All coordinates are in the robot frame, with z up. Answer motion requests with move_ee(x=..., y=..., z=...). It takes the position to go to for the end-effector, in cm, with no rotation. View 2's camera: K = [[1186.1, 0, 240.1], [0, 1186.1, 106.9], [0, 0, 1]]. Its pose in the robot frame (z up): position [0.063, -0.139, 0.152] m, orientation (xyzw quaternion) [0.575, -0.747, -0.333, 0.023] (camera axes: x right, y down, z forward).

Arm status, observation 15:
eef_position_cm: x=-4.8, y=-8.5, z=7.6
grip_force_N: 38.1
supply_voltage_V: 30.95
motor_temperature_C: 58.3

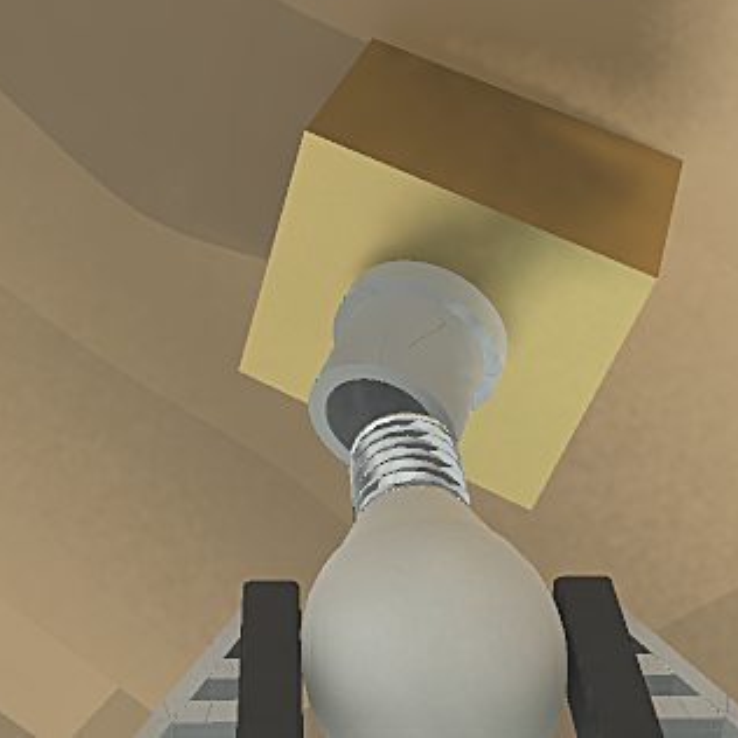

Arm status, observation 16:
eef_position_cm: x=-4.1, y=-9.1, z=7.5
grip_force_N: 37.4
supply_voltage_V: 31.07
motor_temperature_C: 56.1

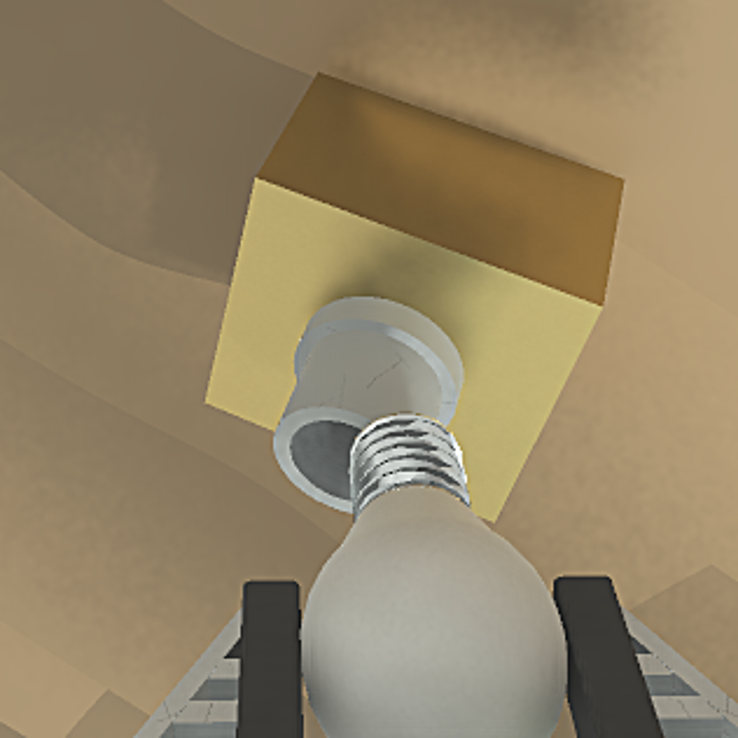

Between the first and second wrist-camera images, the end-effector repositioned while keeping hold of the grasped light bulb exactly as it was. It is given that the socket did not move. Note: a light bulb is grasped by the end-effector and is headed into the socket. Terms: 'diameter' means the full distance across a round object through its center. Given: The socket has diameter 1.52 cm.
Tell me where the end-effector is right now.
x=-4.1, y=-9.1, z=7.5
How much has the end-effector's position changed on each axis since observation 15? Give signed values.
x=0.7, y=-0.6, z=-0.1
